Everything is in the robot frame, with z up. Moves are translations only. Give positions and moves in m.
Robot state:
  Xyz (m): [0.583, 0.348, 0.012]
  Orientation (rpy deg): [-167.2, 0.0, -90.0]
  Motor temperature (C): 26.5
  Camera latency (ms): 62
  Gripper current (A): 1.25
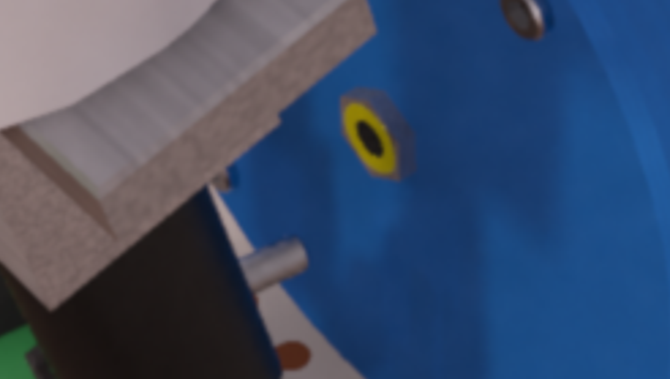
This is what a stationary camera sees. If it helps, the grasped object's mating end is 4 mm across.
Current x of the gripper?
0.583 m
